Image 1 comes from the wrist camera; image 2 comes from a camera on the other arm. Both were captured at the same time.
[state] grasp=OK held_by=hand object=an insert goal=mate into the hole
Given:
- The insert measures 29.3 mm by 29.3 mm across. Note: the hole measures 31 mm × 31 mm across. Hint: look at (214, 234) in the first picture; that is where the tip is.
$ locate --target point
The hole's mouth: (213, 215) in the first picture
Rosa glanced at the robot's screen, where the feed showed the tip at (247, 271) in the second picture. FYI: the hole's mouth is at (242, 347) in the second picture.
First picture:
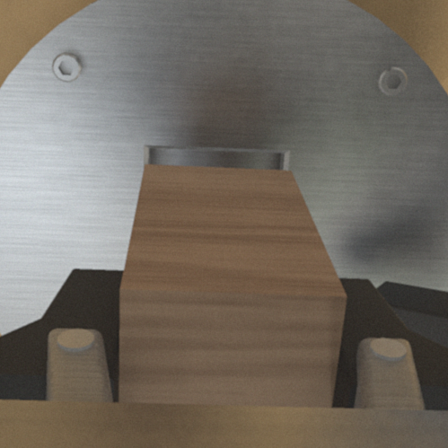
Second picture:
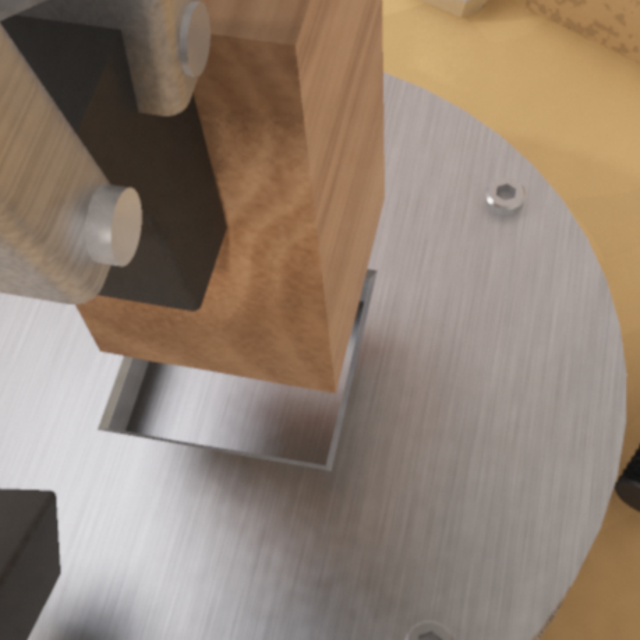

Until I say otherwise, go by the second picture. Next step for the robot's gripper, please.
Shift the insert 3.0 mm left and 1.1 mm to the far side. Then guide it straight in.
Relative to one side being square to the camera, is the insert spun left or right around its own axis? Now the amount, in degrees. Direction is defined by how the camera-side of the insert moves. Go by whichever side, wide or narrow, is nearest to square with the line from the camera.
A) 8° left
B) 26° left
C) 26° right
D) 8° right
B
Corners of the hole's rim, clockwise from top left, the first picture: (148, 149), (285, 154), (274, 277), (146, 273)
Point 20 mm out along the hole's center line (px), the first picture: (215, 251)
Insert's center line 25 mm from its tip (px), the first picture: (219, 291)
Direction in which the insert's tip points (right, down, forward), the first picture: [-0.04, -0.35, 0.93]
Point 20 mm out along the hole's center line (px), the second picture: (221, 265)
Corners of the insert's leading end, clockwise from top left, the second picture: (170, 164), (385, 197), (335, 393), (100, 352)
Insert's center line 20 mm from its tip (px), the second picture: (223, 166)
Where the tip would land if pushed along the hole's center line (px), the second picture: (265, 348)
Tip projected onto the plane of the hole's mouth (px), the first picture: (213, 202)
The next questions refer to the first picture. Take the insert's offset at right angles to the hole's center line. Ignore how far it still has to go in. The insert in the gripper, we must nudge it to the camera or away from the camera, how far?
Away from the camera, 3.2 mm.
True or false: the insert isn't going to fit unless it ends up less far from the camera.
False
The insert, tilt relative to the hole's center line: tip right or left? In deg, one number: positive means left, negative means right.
+1
